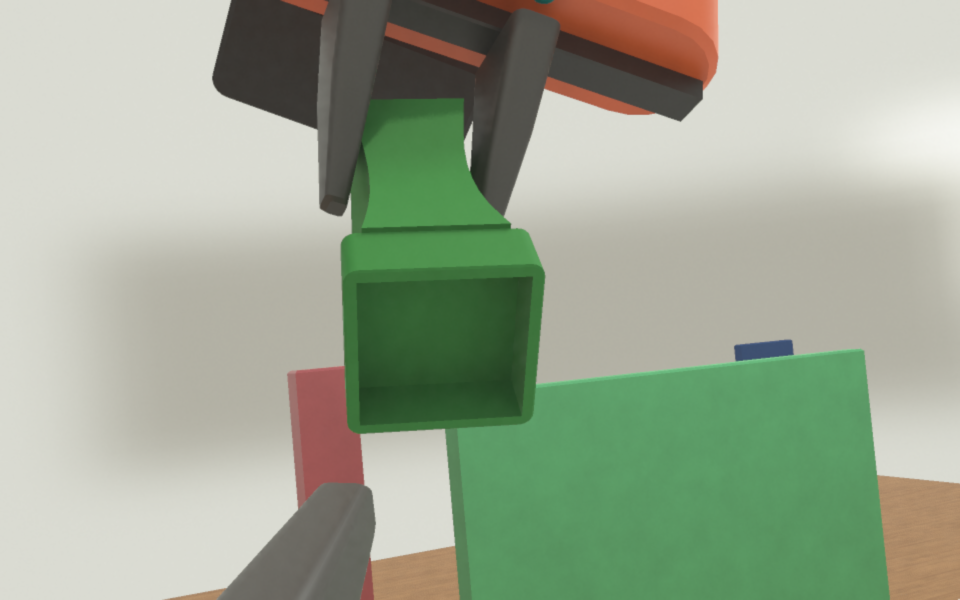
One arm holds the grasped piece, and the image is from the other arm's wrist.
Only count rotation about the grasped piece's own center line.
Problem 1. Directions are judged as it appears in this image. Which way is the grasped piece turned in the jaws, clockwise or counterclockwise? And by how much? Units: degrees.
counterclockwise, 18.5°
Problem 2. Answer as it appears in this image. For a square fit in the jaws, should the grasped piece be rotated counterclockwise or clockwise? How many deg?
clockwise, 18.5°
